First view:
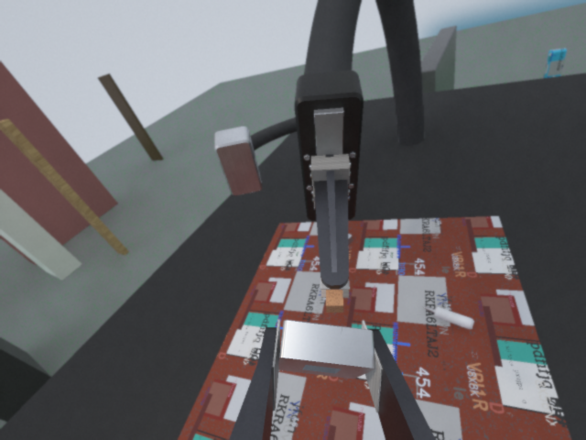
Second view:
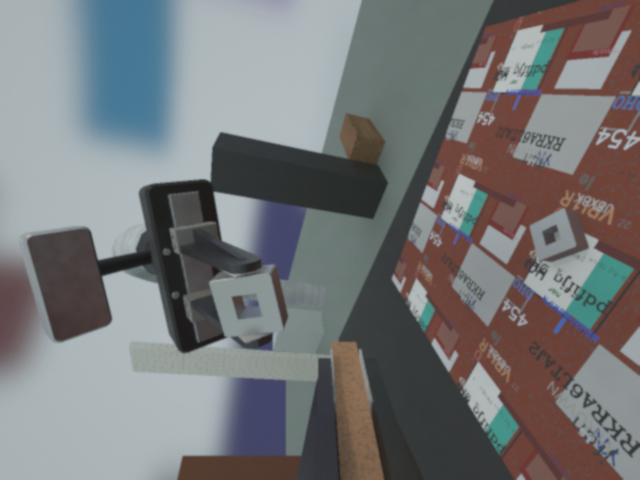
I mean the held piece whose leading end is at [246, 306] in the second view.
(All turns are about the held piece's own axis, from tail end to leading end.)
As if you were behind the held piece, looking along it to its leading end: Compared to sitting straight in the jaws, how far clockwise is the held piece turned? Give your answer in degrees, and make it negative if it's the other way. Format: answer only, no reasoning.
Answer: 4
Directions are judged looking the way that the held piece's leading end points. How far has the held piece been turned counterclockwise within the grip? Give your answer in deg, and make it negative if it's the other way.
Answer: -4
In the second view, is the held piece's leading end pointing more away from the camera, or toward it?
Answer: toward
